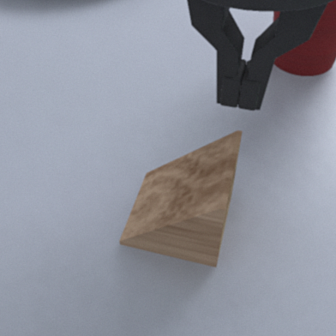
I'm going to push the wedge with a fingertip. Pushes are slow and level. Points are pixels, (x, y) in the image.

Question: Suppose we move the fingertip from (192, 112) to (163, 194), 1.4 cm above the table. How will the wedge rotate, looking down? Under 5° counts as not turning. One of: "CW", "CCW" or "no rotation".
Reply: CCW
